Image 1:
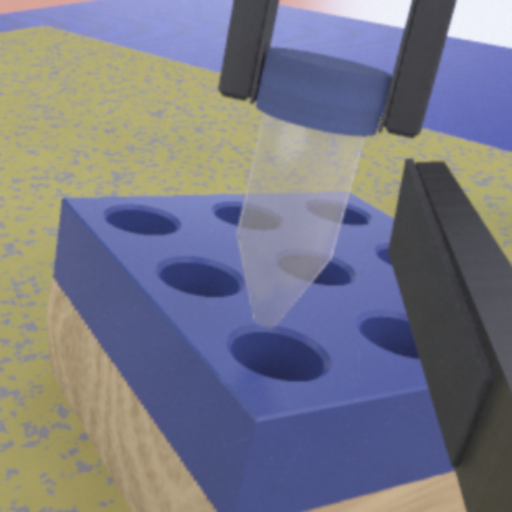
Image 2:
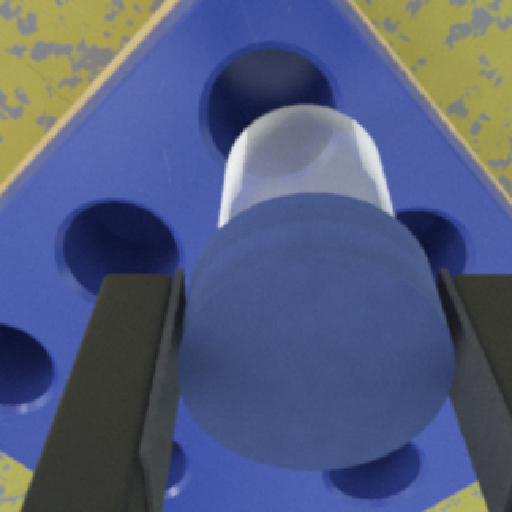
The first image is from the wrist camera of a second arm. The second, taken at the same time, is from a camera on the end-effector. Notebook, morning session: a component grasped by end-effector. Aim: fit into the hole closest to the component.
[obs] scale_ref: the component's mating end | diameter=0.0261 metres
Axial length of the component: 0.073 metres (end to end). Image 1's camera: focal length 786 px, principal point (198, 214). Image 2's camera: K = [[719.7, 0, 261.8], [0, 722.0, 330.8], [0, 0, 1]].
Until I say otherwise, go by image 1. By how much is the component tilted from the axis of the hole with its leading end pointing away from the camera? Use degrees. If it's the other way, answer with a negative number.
-3
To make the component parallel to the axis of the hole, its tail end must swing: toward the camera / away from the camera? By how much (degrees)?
Toward, 3°
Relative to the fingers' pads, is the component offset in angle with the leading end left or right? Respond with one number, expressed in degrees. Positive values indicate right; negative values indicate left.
-1
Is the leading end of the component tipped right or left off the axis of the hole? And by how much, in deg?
Left, 1°
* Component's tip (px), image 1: (264, 321)
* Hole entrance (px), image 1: (278, 351)
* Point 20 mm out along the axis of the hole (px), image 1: (293, 288)
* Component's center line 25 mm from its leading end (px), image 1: (285, 238)
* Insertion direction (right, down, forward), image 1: [-0.17, 0.92, 0.35]
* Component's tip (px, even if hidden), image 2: (300, 126)
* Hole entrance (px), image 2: (271, 118)
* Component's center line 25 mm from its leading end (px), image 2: (303, 185)
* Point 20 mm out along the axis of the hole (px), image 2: (272, 155)
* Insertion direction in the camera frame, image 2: [0.00, -0.57, 0.82]
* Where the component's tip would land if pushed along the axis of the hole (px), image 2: (298, 112)
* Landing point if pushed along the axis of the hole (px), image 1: (259, 348)
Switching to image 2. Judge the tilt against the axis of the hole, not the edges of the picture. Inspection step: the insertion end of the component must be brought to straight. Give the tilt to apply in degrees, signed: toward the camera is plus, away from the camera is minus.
-3°
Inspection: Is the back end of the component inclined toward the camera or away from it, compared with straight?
The back end is inclined 3° away from the camera.
